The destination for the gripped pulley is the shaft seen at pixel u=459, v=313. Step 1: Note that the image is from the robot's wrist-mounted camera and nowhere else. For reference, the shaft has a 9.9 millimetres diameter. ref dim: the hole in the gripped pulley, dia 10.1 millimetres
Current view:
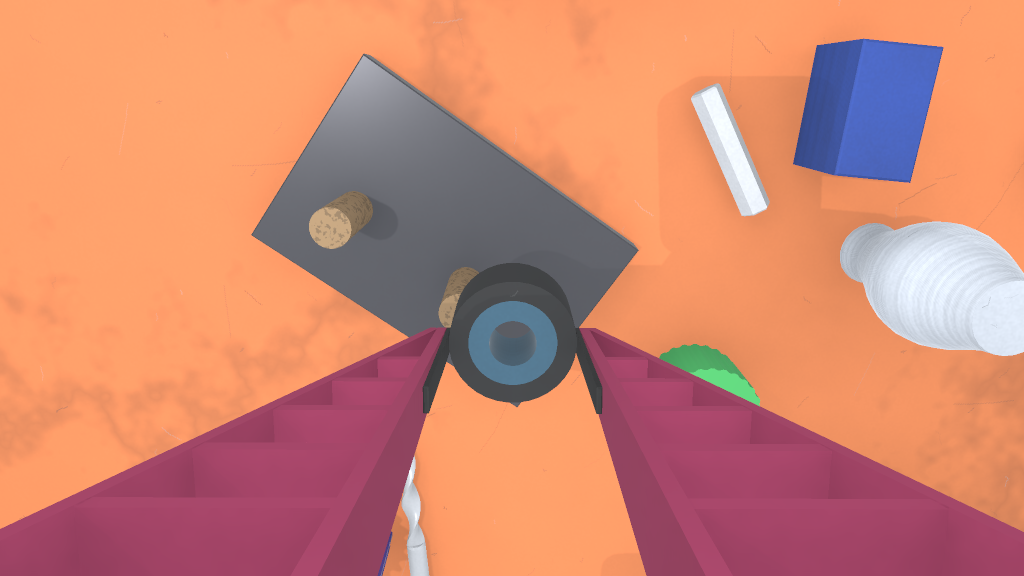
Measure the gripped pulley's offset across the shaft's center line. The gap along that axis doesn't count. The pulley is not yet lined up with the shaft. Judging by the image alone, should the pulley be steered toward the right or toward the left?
Toward the left

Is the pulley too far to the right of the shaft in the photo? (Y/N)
Y

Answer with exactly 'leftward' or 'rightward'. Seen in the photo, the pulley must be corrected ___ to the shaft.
leftward

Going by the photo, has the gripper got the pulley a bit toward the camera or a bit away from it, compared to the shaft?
A bit toward the camera, 2 mm.

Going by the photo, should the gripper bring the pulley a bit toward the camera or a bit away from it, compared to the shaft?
A bit away from the camera, 2 mm.
